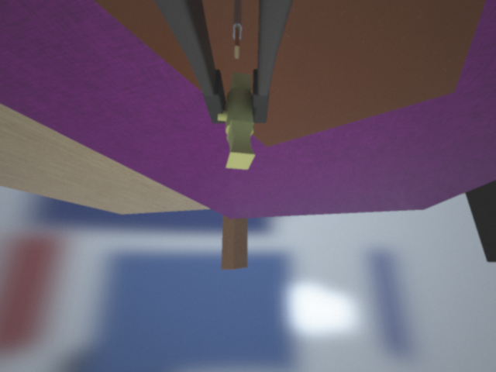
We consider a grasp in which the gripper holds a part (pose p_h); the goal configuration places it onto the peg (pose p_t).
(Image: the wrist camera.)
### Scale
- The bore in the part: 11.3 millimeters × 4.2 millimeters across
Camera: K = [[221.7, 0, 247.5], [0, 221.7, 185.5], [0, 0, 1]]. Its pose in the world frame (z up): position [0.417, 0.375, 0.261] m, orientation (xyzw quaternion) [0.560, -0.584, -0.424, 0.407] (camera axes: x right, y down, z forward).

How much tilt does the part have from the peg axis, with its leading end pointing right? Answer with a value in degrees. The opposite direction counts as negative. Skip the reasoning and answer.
-1
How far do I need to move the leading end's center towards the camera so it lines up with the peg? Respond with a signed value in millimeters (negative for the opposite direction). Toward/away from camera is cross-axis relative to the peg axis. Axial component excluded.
1
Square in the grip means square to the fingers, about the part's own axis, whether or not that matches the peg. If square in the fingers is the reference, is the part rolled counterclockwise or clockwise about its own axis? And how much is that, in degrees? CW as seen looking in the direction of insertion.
clockwise, 14°
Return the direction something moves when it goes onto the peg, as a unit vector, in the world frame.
[0.00, 0.00, -1.00]
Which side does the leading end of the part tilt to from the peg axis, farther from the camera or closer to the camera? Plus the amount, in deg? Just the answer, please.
farther, 3°
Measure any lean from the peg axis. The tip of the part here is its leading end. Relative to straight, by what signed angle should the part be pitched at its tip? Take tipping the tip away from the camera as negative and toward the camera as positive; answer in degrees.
+3°
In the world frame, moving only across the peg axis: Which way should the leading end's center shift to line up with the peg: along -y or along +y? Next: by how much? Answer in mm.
+y, 2 mm
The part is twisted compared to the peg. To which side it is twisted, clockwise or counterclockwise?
Clockwise
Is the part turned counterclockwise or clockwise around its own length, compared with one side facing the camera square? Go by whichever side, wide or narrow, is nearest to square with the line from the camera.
clockwise
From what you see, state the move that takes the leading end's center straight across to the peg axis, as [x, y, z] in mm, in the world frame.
[1.1, 2.0, 0.0]
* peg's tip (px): [236, 53]
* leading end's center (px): [239, 84]
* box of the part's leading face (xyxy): [228, 71, 251, 96]
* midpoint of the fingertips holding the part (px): [239, 112]
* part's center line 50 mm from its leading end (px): [239, 150]
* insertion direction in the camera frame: [0.00, -0.95, 0.31]
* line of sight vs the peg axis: 41°
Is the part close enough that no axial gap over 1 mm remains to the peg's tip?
no
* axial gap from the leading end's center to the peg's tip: 26 mm
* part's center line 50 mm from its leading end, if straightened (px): [238, 152]
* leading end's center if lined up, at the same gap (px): [236, 83]
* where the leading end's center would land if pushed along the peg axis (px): [239, 54]
